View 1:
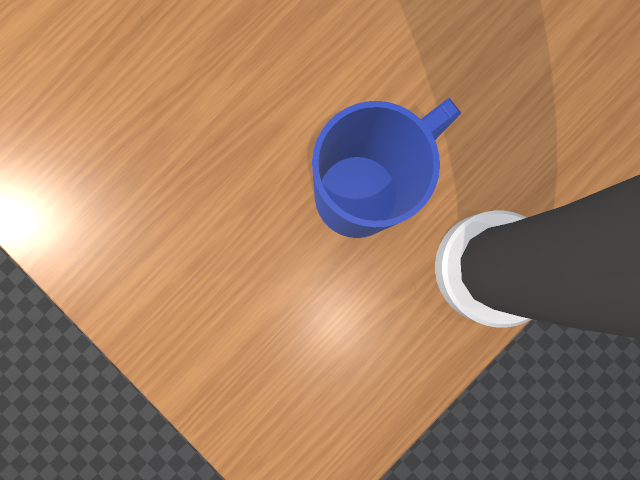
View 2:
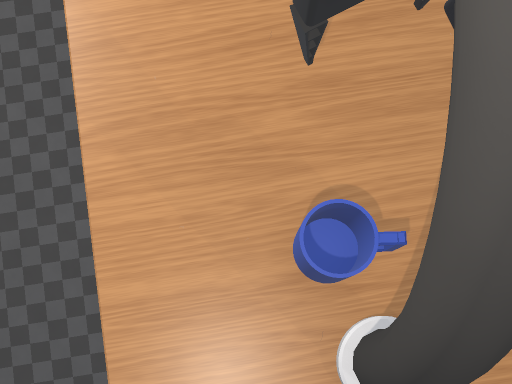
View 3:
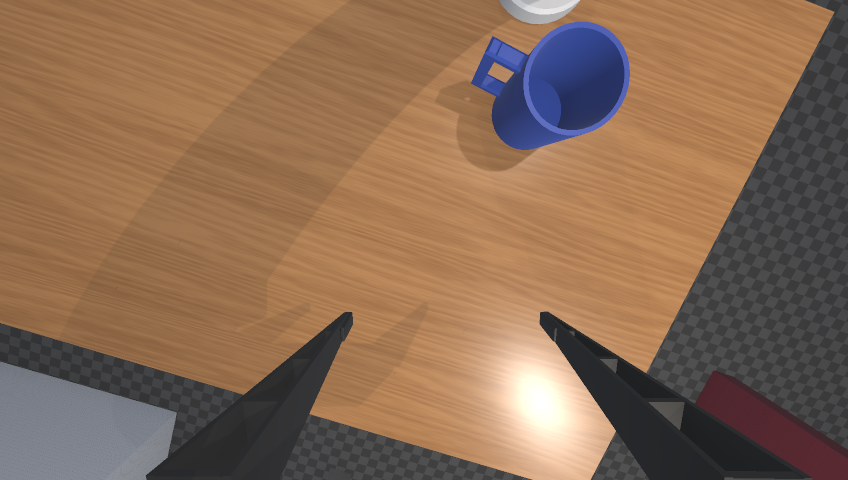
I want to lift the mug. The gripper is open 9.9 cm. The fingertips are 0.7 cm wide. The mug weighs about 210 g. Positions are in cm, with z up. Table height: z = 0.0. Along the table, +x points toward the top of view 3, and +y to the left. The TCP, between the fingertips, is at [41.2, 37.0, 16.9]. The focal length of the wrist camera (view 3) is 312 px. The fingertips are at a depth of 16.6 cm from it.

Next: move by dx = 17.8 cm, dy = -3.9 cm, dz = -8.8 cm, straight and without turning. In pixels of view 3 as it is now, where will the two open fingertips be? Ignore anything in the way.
[427, 26] and [569, 25]

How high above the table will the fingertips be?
8.2 cm

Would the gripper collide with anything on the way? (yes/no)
yes
